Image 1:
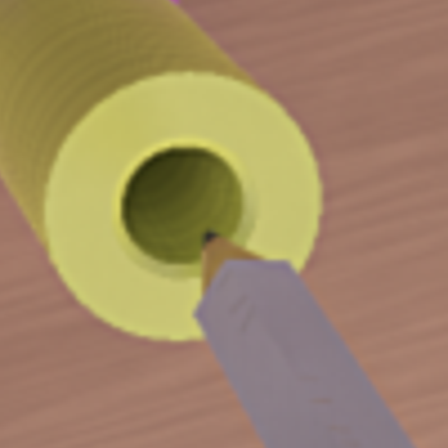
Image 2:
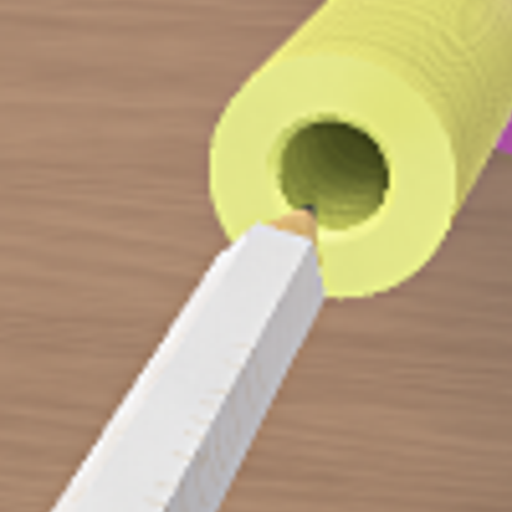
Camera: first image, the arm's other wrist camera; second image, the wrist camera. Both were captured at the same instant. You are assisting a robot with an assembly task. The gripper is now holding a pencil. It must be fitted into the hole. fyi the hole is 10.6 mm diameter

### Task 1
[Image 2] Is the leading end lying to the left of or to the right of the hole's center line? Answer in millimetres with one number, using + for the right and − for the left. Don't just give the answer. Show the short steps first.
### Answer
Leading end at [309, 209], hole at [330, 178]
Gap along the axis ≈ 8.4 mm
Pushed straight in, it lands at [330, 181]
Its miss has a component of 0.1 px to the left
Scale that way ≈ 10.6 px/mm
Offset = 0.1 / 10.6 = 0.0 mm
=> 0.0
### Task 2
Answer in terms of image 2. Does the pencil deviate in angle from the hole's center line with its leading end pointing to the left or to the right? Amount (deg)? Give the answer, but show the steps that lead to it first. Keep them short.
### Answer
Leading end at [309, 209]
50 mm back along its center line: [182, 430]
If it were straight, that would be at [148, 425]
The difference has a component of 34.0 px to the right
At about 13.69 px/mm, that's 34.0 / 13.69 = 2.5 mm
Its back end leans asin(2.5 / 50) = 3° that way, so its leading end points to the left
=> left, 3°
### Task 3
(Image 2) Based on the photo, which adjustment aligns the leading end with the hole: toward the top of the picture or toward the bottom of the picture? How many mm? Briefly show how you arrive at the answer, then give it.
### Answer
Leading end at [309, 209], hole at [330, 178]
Gap along the axis ≈ 8.4 mm
Pushed straight in, it lands at [330, 181]
Its miss has a component of 2.5 px toward the bottom of the picture
Scale that way ≈ 10.35 px/mm
Offset = 2.5 / 10.35 = 0.2 mm
=> up, 0.2 mm
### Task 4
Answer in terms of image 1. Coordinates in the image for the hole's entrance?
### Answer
[185, 208]
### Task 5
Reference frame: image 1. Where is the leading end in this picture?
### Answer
[209, 236]
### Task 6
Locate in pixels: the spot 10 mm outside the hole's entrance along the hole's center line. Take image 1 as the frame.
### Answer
[214, 245]
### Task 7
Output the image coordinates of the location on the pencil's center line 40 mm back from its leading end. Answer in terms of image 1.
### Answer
[322, 423]
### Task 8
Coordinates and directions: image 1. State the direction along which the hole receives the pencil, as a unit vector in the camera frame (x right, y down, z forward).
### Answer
[-0.40, -0.39, 0.83]
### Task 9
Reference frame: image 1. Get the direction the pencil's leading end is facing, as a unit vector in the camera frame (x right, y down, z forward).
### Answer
[-0.35, -0.40, 0.85]
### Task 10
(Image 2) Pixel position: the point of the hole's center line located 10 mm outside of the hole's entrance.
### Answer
[306, 212]
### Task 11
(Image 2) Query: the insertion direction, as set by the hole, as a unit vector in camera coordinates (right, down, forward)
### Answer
[0.30, -0.40, 0.86]
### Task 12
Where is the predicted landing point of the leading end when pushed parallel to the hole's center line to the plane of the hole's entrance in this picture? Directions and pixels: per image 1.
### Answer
[185, 206]
